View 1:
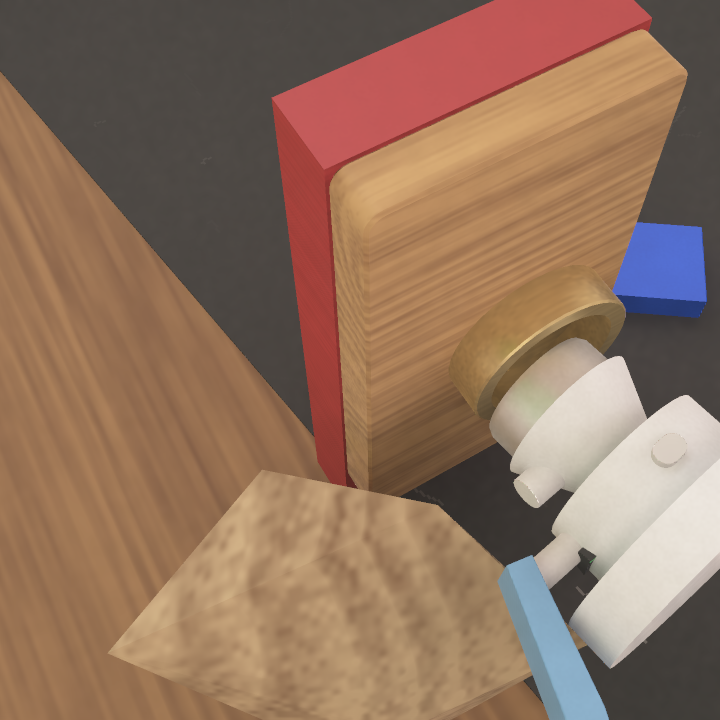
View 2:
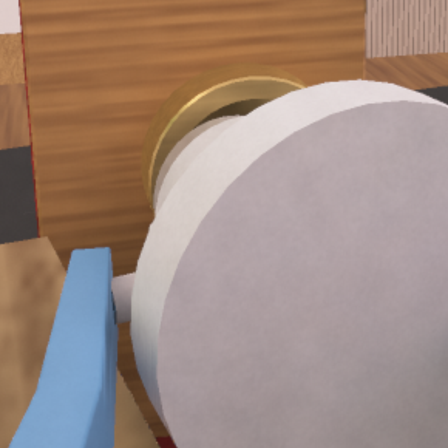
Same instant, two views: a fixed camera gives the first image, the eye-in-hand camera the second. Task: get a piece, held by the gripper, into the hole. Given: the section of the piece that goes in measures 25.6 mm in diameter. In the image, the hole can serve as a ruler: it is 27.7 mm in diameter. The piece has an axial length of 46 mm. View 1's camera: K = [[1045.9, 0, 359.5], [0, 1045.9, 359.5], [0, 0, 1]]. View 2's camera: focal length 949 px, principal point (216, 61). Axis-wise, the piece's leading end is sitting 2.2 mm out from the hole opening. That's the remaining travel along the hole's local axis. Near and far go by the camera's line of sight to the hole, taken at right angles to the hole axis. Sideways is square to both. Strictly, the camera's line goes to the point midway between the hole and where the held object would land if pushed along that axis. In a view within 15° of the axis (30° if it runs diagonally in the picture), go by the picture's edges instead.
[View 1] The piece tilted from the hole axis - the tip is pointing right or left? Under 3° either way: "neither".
left

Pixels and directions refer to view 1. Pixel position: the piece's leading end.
(535, 385)

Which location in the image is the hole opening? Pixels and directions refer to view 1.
(551, 363)

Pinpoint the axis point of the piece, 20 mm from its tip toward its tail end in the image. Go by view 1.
(612, 458)

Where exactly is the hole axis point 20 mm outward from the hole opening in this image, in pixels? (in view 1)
(614, 445)

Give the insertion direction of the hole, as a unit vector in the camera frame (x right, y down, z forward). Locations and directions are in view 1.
[-0.50, -0.75, 0.43]

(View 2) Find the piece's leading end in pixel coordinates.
(225, 188)

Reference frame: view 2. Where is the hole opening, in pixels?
(253, 178)

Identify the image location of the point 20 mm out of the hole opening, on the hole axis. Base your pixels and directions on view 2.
(286, 227)

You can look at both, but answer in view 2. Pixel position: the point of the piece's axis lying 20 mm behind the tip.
(278, 236)

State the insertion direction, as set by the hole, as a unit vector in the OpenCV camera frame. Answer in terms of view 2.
[-0.21, -0.24, 0.95]

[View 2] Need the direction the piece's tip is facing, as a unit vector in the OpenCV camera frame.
[-0.37, -0.22, 0.90]

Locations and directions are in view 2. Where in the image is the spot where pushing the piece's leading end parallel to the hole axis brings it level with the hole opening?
(222, 183)

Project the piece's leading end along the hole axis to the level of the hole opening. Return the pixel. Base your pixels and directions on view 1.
(529, 376)
